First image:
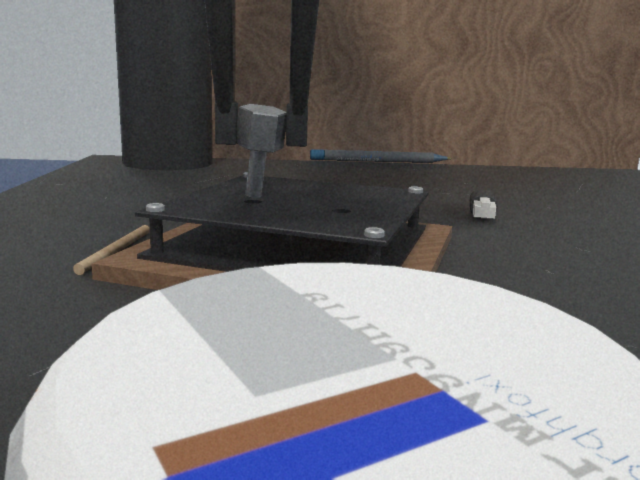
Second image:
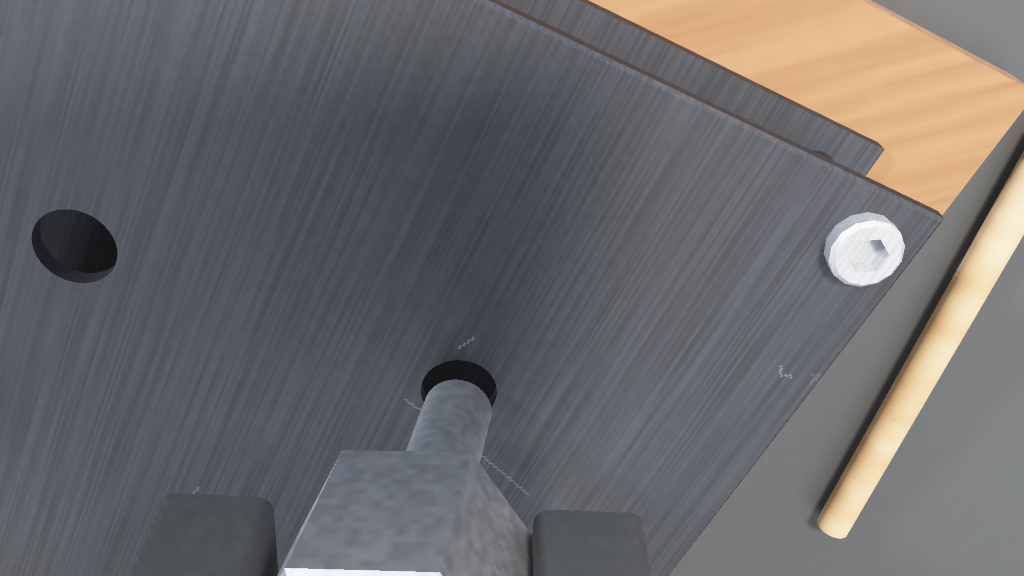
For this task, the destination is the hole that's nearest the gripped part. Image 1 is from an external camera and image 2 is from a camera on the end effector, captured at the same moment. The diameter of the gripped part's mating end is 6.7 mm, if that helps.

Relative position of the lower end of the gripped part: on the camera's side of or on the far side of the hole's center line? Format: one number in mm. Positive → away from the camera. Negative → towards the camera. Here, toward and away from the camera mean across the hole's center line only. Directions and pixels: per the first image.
0.1
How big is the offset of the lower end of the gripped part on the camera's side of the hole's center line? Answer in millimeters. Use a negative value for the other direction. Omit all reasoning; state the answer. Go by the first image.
-0.1
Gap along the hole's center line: 2.8 mm
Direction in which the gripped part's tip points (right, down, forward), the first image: [-0.16, 0.91, 0.38]
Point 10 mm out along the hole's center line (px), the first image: (253, 178)
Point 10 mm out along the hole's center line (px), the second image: (454, 456)
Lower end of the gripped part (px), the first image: (253, 194)
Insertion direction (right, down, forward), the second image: [-0.01, -0.51, 0.86]
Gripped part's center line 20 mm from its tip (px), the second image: (419, 533)
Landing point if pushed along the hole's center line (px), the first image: (253, 201)
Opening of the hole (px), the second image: (458, 391)
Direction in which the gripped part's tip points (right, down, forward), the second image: [0.10, -0.38, 0.92]
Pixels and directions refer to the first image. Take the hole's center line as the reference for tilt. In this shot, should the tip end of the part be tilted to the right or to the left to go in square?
It should be tilted to the right.
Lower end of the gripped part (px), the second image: (457, 409)
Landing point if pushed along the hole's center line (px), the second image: (458, 392)
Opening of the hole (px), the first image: (253, 201)
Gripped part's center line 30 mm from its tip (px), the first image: (262, 124)
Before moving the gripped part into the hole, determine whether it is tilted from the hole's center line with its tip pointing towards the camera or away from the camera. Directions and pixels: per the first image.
Away
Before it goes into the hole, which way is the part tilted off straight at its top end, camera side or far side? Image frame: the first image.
Camera side
